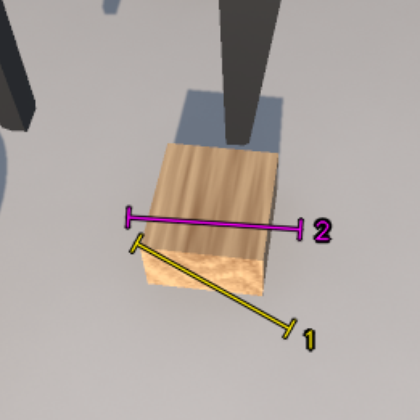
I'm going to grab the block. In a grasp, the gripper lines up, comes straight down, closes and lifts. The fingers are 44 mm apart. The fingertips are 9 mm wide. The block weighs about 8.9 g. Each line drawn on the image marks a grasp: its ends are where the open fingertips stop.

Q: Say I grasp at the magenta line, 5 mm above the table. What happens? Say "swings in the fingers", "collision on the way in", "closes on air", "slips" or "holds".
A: holds
